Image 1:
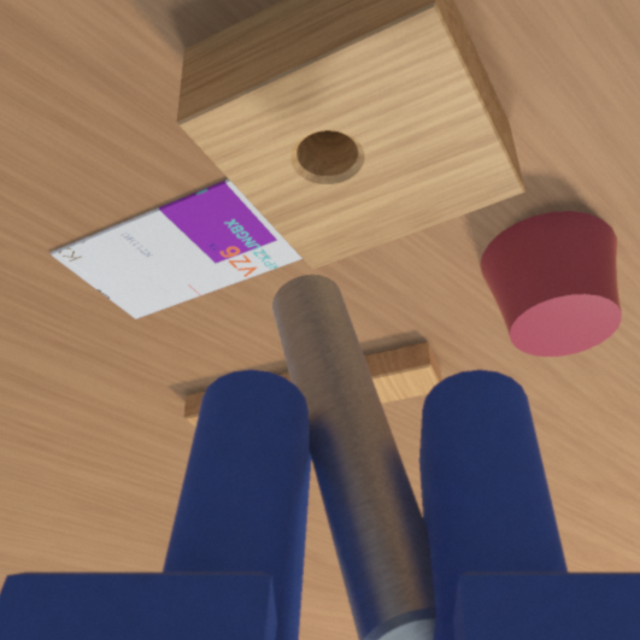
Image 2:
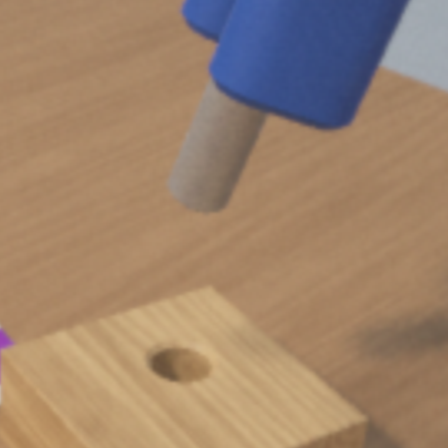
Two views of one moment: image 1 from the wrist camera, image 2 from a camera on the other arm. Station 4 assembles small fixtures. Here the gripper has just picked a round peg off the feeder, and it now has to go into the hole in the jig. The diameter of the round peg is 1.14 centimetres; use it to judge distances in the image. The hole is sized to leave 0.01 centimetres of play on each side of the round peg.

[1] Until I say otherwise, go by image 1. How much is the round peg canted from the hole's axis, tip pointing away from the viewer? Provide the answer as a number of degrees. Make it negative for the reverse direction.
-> 13

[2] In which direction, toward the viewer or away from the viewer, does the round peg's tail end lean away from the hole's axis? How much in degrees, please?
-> Toward, 13°

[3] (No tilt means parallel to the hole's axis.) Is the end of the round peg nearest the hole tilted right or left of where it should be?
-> left

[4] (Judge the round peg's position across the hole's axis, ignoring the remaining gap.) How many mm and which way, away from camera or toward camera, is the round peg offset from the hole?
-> 0.6 mm toward the camera.

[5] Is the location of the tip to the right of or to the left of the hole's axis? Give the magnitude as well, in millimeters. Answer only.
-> Left, 4.6 mm

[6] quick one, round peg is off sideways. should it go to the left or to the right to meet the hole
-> to the right
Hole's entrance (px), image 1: x=327, y=158
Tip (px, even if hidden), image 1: x=306, y=299
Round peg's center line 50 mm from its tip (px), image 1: x=390, y=568
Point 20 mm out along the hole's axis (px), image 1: x=331, y=240
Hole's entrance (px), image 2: x=181, y=360
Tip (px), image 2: x=196, y=194
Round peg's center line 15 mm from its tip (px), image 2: x=225, y=128
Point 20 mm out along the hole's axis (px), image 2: x=190, y=269
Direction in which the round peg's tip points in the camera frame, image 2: [-0.31, 0.72, 0.63]
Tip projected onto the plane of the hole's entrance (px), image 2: x=182, y=346
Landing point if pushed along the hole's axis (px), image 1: x=302, y=156

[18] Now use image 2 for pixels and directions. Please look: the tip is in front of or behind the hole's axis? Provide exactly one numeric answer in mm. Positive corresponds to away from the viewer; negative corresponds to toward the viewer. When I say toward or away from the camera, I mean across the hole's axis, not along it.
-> 4.7

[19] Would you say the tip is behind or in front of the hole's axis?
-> Behind
